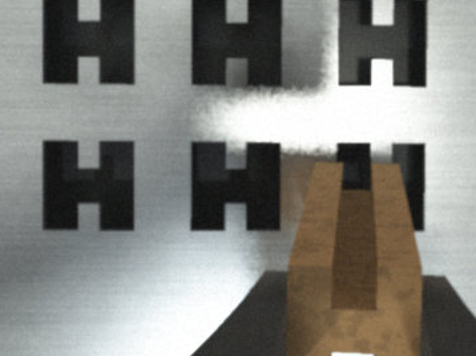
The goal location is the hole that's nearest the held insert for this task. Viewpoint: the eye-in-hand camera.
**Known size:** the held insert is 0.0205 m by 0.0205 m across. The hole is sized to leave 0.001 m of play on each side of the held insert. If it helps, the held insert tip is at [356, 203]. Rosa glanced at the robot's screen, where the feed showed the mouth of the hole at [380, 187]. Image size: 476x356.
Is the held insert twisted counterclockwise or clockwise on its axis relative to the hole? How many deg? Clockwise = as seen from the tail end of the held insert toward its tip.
0°

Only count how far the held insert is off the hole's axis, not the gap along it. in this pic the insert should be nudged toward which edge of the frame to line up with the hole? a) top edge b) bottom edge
a

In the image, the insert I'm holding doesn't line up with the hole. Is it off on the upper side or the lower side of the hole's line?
lower

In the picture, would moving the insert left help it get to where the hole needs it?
No

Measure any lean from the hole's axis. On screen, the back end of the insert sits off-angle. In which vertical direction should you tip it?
Up

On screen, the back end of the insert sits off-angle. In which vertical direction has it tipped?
Down

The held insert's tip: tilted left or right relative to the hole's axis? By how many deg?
6° right

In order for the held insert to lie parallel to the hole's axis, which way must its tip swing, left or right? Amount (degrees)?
6° left
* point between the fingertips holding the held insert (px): [354, 302]
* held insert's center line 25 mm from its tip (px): [355, 226]
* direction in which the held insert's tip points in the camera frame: [0.05, -0.12, 0.99]
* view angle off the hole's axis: 9°

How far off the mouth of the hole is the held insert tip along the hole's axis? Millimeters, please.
Hard to tell from nearly end-on: roughly 0 to 22 mm. A side view would help.
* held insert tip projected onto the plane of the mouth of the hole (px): [355, 202]
